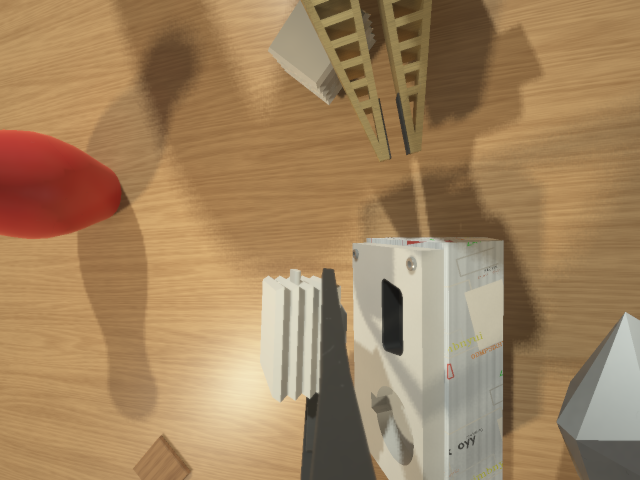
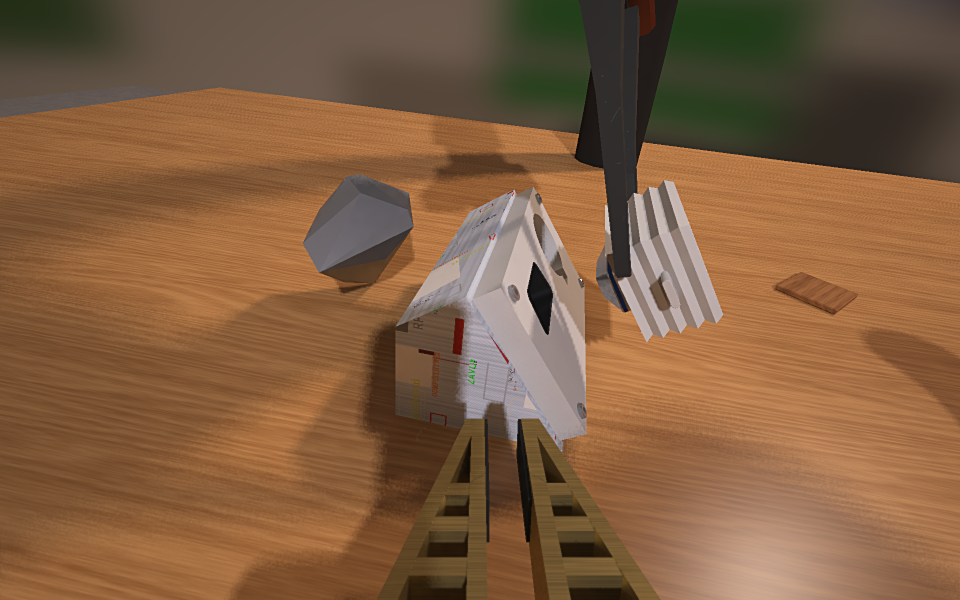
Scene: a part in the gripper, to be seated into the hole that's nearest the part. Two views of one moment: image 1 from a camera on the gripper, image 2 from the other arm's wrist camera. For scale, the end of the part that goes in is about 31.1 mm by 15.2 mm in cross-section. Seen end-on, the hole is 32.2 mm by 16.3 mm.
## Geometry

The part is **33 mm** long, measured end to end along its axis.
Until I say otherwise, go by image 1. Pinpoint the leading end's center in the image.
(343, 326)
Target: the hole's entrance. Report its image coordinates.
(391, 318)
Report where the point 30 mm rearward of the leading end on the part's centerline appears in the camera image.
(273, 330)
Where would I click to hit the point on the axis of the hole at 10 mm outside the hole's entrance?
(371, 321)
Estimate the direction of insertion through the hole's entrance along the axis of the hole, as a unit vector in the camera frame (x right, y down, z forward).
[0.95, -0.03, 0.31]
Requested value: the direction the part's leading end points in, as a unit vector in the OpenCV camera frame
[0.95, 0.03, 0.31]
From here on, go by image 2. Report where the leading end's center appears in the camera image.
(600, 278)
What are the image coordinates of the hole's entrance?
(540, 294)
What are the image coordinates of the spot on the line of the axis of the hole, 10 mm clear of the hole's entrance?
(565, 284)
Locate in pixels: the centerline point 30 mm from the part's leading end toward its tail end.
(688, 247)
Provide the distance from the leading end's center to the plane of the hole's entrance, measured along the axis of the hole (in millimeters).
21.6 mm
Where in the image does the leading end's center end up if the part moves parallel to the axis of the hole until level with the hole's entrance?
(545, 299)
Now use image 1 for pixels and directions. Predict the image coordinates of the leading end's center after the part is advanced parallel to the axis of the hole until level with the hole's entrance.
(387, 320)
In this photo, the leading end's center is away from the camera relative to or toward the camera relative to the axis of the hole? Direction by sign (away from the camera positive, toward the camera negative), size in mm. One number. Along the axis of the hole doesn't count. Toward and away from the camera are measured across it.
3.9
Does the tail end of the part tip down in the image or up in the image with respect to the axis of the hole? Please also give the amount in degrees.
up, 3.7°
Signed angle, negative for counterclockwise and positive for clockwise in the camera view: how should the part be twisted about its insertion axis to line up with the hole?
1.9°
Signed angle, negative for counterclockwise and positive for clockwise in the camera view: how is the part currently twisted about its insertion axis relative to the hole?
-1.9°
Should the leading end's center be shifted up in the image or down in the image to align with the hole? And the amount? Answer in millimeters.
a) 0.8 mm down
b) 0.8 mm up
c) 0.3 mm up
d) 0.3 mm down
b
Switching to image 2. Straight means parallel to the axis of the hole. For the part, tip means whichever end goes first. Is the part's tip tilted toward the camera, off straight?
No.
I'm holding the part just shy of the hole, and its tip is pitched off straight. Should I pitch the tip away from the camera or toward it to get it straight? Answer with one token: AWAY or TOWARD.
TOWARD
